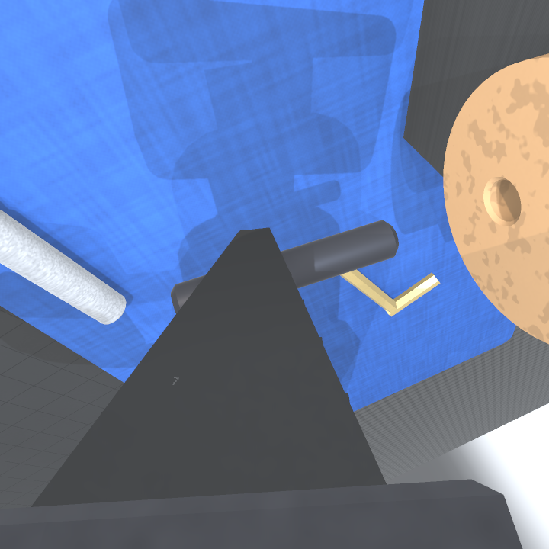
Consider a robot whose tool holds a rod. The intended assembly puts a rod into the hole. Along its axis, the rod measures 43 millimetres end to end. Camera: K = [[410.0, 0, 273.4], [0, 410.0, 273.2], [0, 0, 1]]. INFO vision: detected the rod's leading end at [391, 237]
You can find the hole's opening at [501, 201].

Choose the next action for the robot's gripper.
It's lined up and straight, so push it straight in.
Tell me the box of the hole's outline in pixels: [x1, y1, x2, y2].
[486, 180, 517, 222]
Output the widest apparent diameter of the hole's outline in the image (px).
43
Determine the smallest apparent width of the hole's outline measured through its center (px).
30
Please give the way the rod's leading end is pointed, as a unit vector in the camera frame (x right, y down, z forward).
[0.95, -0.30, 0.12]
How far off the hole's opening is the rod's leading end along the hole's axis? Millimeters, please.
24 mm
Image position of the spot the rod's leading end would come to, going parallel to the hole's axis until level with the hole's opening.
[501, 201]
